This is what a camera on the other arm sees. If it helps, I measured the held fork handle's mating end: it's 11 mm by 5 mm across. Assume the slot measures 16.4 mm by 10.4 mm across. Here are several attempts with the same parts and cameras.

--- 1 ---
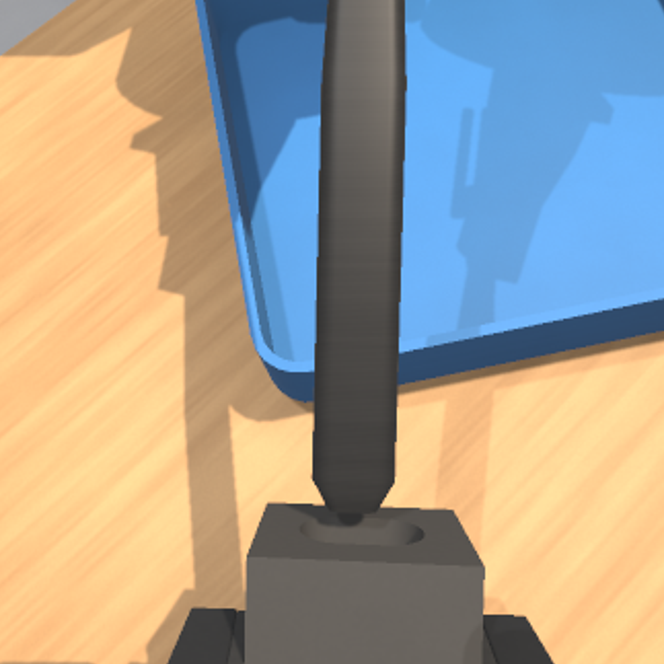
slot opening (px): [361, 530]
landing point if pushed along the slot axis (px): [352, 527]

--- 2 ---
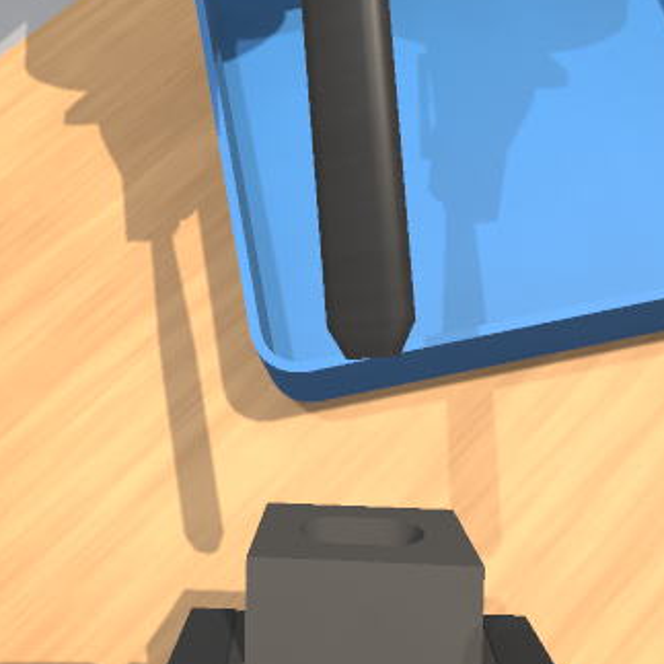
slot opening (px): [361, 530]
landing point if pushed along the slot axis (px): [367, 555]

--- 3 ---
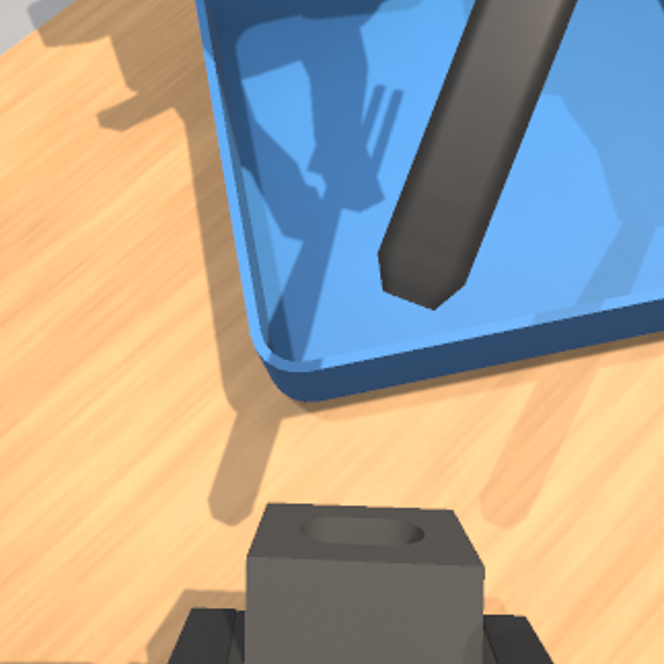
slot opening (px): [361, 530]
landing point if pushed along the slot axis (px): [401, 550]

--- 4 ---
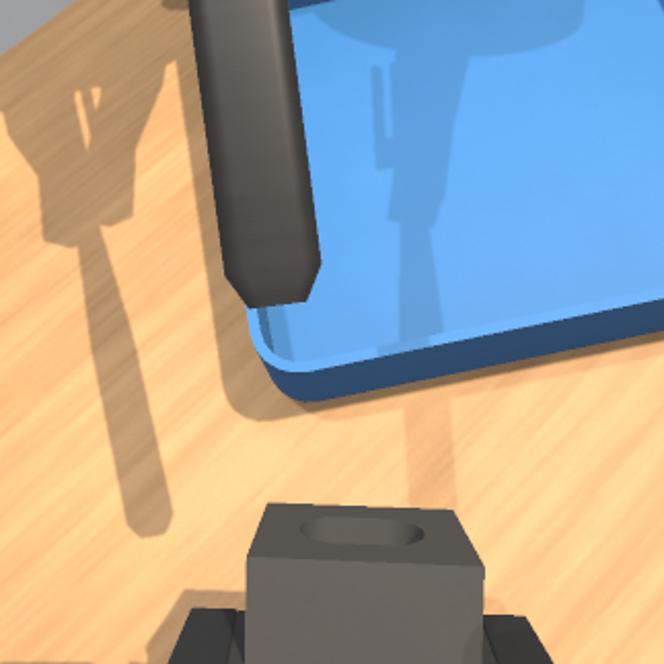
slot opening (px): [361, 530]
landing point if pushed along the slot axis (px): [272, 561]

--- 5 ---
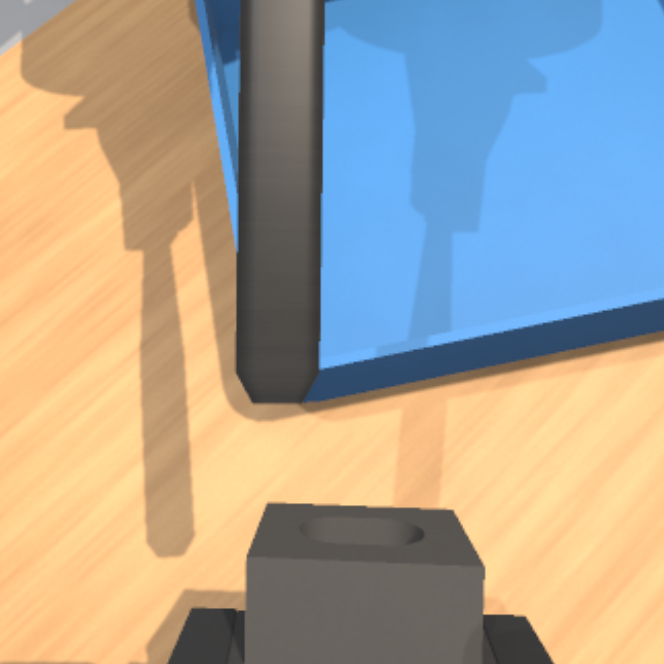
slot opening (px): [361, 530]
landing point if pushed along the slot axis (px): [274, 528]

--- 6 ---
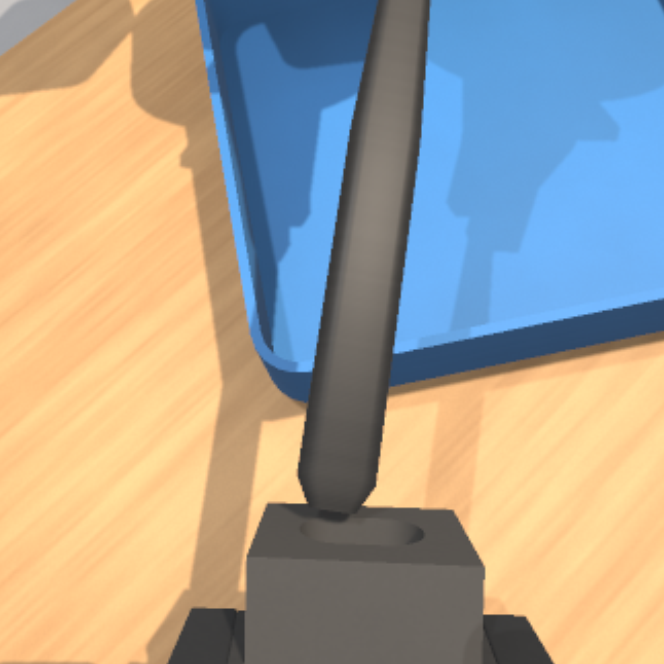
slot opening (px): [361, 530]
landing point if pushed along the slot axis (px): [331, 523]
